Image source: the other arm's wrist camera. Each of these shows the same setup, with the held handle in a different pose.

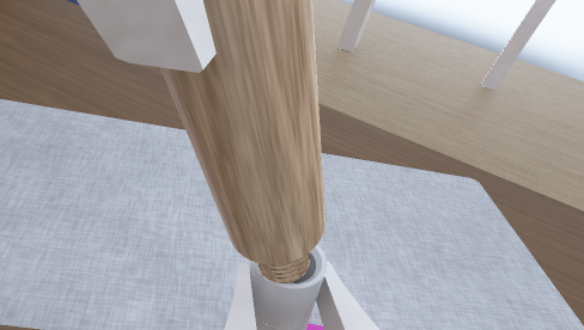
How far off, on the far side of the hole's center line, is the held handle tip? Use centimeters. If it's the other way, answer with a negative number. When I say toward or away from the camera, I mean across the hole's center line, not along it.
-0.4

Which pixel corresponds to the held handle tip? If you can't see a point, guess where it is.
(284, 260)

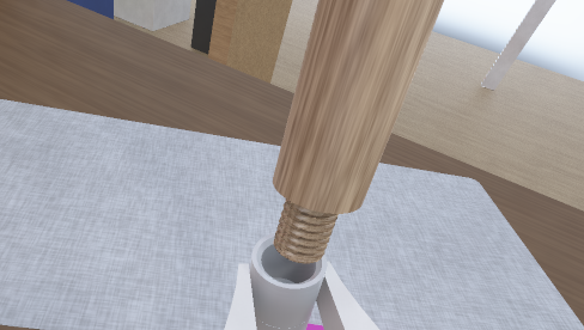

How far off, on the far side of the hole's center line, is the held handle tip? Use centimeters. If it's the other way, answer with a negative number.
0.1

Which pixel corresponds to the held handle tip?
(297, 248)

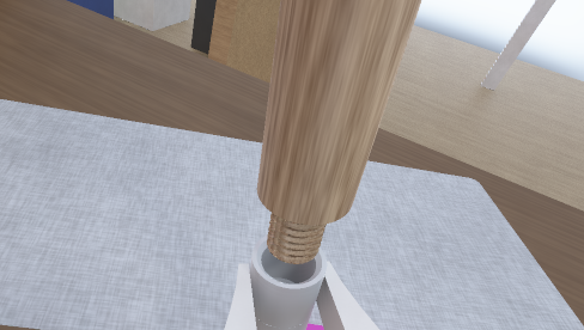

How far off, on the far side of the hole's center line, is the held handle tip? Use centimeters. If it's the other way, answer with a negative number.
0.0

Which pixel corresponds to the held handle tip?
(292, 245)

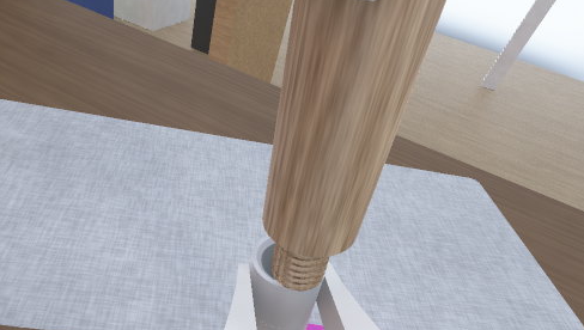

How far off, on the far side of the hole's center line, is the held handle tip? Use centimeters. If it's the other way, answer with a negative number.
-0.4

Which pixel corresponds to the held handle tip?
(296, 271)
